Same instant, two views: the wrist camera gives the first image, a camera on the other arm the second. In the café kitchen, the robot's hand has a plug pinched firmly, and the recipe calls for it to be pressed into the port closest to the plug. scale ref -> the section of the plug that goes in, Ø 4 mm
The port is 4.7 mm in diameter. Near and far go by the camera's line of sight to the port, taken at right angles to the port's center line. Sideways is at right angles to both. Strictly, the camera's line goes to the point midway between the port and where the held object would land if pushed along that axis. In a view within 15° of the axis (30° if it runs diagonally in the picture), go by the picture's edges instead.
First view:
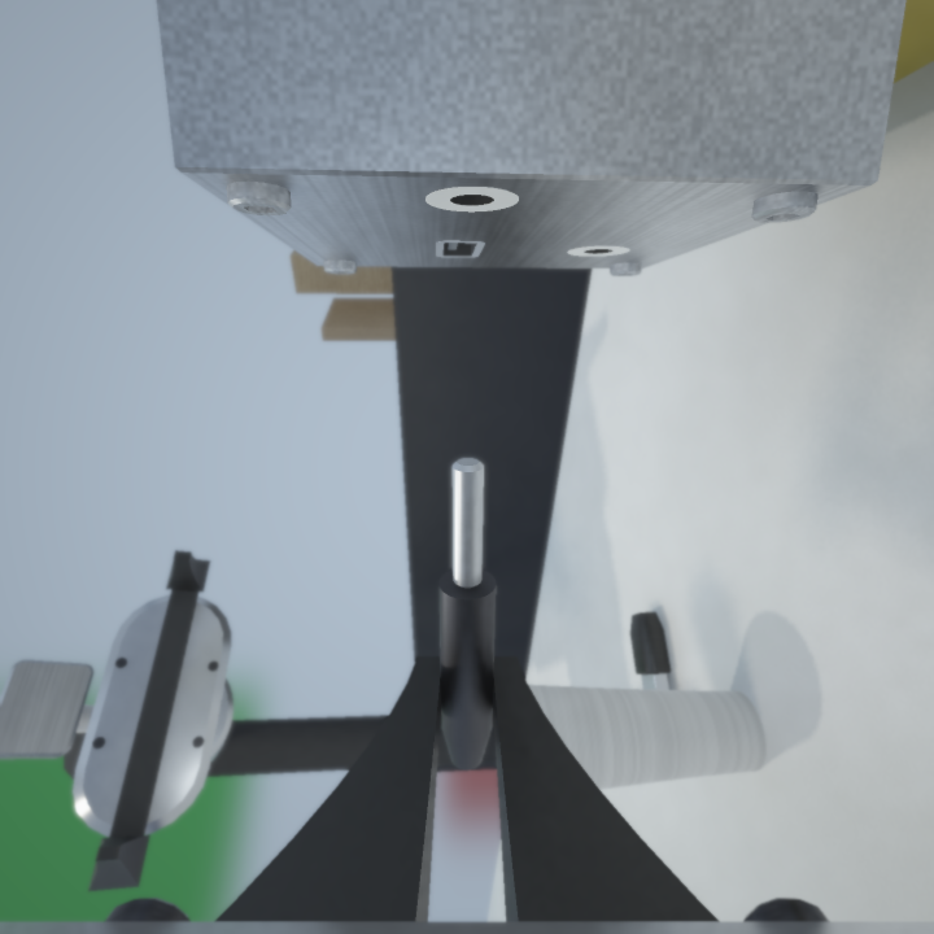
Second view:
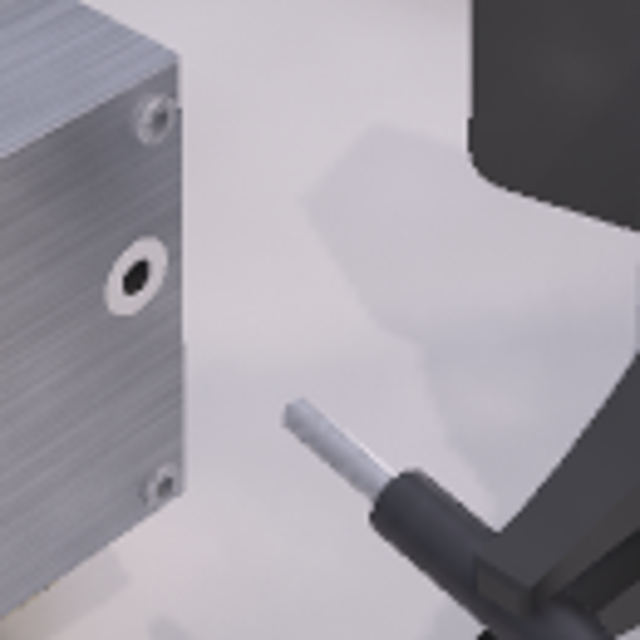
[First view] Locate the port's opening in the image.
[472, 199]
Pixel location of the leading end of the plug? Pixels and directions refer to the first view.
[468, 461]
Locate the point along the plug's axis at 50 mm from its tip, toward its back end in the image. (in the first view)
[466, 750]
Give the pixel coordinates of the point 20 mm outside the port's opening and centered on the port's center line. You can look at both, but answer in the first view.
[471, 391]
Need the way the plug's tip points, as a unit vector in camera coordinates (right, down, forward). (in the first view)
[0.00, -0.93, -0.38]
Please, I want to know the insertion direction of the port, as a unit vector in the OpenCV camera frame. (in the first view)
[0.00, -0.98, -0.22]
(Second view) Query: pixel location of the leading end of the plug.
[293, 410]
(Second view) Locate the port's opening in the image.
[136, 277]
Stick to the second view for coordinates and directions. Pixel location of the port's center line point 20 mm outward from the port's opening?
[262, 353]
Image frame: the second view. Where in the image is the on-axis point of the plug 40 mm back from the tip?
[542, 623]
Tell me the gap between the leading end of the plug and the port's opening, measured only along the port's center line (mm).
29 mm
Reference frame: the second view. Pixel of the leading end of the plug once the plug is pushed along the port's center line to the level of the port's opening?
[105, 295]
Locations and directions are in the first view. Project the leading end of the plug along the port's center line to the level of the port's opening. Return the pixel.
[468, 211]
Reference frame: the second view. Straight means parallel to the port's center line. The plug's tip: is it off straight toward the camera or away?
Away, by 6°.
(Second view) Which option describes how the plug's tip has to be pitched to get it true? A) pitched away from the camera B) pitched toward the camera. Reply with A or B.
B
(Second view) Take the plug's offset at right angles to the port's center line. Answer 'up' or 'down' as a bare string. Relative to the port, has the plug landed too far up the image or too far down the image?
down
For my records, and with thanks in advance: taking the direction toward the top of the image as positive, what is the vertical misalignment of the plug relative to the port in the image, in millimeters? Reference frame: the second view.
-4 mm
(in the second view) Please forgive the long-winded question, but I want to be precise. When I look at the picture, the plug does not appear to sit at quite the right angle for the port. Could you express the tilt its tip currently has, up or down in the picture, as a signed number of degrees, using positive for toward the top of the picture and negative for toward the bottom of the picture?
+7°
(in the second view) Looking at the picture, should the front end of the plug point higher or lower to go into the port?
lower
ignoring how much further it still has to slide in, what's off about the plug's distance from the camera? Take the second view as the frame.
it's too close
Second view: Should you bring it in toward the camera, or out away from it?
Out away from it
